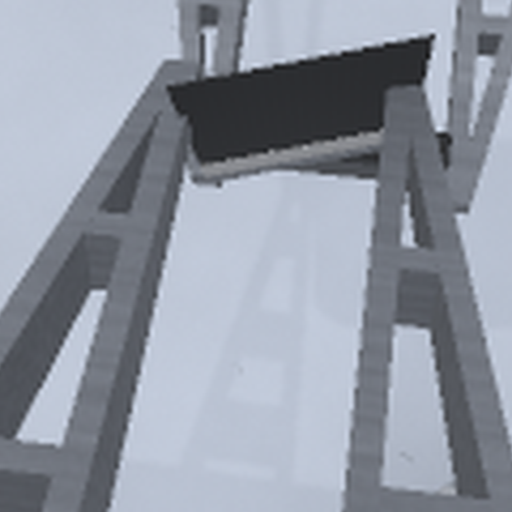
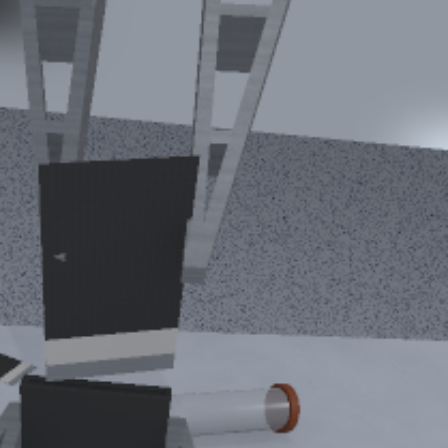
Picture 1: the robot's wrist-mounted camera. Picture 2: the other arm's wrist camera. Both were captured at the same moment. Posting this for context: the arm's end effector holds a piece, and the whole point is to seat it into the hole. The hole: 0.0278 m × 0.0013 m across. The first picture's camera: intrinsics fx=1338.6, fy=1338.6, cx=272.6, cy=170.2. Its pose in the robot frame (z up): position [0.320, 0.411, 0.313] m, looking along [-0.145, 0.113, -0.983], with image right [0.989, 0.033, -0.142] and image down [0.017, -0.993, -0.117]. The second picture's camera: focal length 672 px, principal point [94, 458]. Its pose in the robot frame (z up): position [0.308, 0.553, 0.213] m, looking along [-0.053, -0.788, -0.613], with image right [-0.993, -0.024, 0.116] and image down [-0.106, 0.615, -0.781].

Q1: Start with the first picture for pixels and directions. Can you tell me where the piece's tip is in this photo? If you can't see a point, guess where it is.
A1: [309, 162]
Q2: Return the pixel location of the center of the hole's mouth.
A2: [332, 137]
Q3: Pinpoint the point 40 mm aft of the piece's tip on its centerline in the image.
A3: [301, 71]
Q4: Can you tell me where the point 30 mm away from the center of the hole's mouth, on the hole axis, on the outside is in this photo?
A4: [327, 98]
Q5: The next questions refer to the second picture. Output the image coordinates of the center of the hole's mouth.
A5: [95, 385]
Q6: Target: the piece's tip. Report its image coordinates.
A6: [110, 374]
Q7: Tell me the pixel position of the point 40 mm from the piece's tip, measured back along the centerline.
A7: [119, 181]
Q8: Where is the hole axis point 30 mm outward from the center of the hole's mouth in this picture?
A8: [102, 240]
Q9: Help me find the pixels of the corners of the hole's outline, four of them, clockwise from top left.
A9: [29, 377], [163, 389], [163, 393], [28, 381]
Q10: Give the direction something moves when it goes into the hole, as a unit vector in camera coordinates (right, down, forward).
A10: [-0.04, 0.79, 0.62]
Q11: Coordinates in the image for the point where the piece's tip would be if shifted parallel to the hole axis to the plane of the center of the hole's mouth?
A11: [110, 377]
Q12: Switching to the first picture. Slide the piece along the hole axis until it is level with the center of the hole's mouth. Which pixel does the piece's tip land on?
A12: [309, 163]
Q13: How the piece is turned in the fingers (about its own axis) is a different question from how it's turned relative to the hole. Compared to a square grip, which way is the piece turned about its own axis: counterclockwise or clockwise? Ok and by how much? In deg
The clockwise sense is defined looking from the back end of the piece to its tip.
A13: counterclockwise, 18°
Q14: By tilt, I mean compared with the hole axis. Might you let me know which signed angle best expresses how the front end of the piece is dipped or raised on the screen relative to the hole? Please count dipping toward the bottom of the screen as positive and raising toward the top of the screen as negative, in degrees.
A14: +6°
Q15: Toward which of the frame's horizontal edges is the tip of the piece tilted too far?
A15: Toward the bottom edge
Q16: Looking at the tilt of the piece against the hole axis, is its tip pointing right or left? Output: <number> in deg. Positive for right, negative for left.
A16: -1
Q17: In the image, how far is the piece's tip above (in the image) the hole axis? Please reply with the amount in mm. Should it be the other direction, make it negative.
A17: -3
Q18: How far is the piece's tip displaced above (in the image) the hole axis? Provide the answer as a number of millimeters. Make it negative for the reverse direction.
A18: -3
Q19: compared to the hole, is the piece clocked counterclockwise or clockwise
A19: counterclockwise
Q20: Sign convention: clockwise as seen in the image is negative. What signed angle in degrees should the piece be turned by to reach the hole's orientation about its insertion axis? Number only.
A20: -18
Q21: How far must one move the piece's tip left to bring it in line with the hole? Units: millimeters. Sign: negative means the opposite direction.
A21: -3
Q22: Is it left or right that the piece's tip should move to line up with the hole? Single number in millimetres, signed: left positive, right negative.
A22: -3
